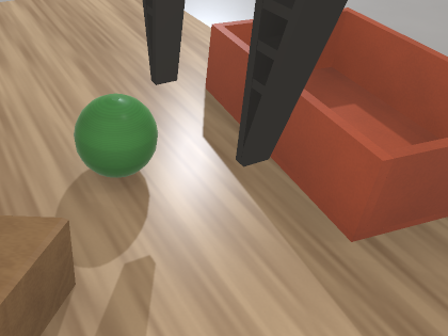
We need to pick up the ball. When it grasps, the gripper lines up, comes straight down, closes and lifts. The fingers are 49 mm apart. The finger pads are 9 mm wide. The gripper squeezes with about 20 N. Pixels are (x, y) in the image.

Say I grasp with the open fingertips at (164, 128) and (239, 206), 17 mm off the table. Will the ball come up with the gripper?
No.
